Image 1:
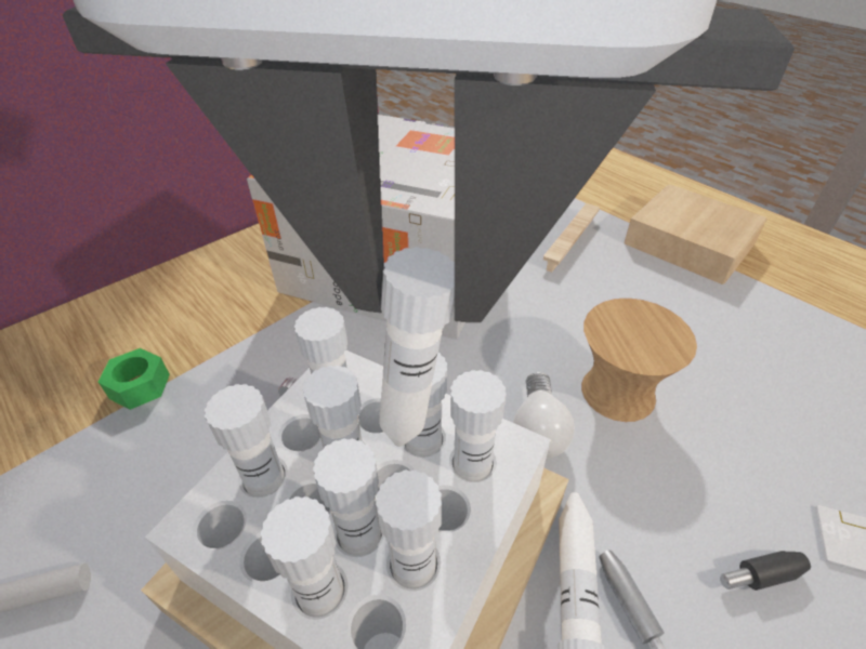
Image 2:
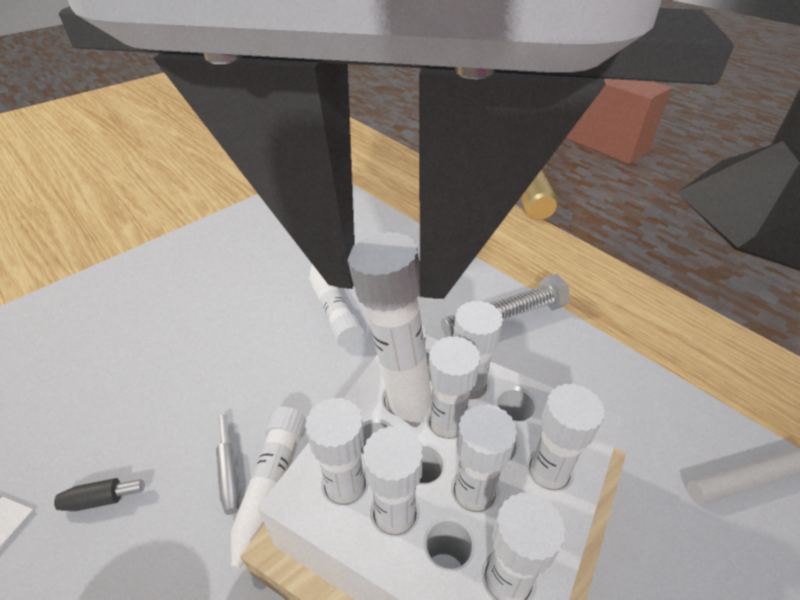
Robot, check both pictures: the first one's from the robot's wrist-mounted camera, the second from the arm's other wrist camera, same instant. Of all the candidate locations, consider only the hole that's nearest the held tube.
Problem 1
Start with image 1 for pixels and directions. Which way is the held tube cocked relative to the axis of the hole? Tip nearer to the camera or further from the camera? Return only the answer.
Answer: further
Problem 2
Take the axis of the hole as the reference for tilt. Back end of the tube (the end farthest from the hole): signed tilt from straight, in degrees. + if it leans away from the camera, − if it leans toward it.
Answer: -3°
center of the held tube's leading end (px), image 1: (399, 442)
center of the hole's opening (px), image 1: (393, 481)
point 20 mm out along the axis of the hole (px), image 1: (389, 446)
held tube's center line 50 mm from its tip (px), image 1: (414, 327)
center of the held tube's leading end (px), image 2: (415, 423)
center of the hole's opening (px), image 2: (423, 462)
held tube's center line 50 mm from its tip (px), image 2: (393, 307)
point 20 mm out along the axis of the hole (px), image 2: (424, 431)
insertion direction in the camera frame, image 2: [0.01, 0.73, 0.69]
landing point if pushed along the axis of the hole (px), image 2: (414, 460)
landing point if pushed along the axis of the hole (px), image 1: (402, 483)
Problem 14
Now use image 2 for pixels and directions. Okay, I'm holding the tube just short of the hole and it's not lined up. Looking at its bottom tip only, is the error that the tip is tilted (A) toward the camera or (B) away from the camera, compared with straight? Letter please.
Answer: A
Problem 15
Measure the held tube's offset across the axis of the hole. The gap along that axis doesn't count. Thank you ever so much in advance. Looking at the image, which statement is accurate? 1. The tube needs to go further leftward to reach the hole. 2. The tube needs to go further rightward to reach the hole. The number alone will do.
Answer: 2
